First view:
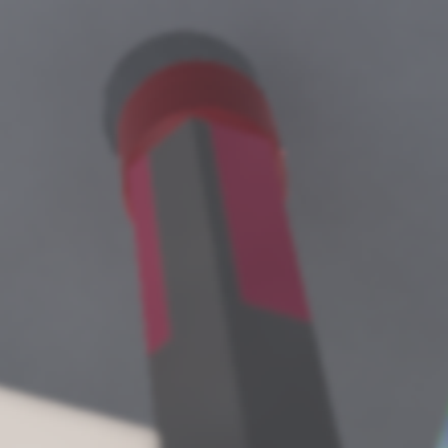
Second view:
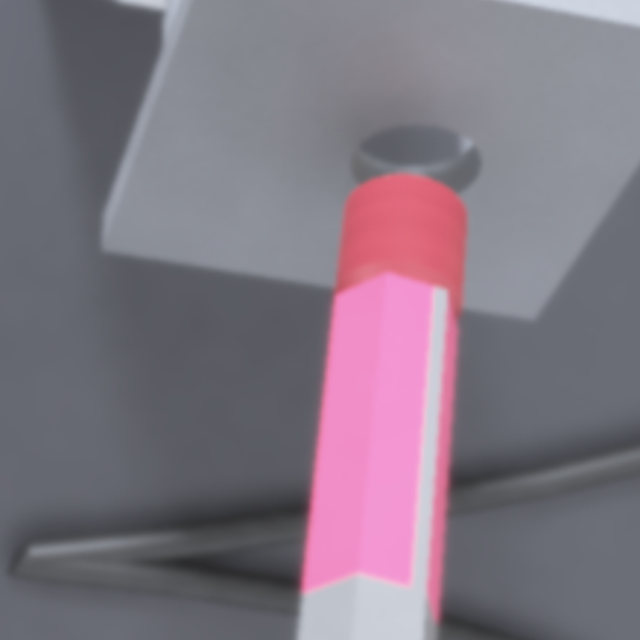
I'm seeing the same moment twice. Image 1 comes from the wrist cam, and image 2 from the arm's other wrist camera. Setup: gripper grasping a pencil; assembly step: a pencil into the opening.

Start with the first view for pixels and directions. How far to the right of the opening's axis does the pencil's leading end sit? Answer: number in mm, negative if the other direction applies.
0.8
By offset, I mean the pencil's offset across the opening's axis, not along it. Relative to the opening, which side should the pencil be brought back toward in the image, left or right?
Left
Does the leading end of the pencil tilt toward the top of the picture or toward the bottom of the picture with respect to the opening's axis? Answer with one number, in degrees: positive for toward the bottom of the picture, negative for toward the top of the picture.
-5
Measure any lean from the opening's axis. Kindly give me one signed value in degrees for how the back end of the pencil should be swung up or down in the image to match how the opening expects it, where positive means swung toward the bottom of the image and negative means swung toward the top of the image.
-5°
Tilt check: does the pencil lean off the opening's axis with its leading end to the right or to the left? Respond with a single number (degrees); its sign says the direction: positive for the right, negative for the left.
-5
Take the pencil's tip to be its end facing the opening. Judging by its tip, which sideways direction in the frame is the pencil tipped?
Left
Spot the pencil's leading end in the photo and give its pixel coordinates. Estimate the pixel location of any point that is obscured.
(195, 129)
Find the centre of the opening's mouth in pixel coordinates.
(184, 111)
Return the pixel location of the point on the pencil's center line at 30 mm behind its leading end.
(232, 343)
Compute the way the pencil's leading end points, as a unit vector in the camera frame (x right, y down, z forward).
[-0.09, -0.22, 0.97]
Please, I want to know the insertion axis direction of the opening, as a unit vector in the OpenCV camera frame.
[0.00, -0.13, 0.99]
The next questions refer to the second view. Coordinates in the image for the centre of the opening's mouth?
(415, 165)
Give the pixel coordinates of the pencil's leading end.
(406, 206)
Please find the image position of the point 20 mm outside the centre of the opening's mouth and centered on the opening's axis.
(421, 394)
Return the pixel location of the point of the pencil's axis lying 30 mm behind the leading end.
(375, 551)
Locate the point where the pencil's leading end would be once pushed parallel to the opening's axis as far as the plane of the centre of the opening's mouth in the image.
(405, 165)
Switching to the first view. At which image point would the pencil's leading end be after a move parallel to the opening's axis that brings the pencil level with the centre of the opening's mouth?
(197, 112)
